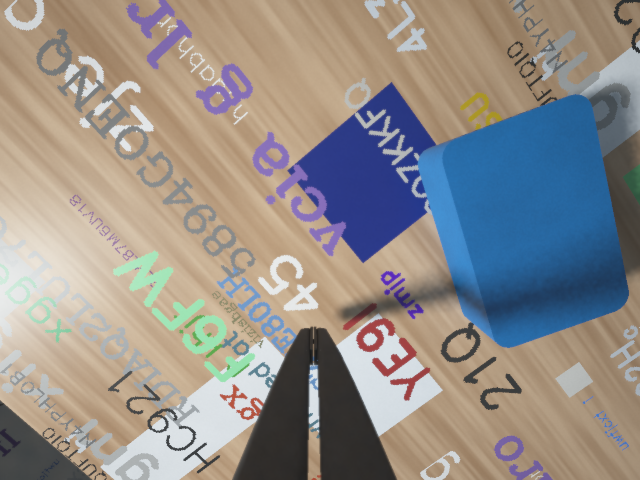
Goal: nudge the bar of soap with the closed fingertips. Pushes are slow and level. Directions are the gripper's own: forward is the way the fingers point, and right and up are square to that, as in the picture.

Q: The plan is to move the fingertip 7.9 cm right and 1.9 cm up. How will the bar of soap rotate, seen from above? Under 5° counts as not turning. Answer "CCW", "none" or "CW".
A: CCW

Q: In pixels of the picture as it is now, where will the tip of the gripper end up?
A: [499, 289]

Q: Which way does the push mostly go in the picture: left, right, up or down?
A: right

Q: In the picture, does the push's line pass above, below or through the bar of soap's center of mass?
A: Below it
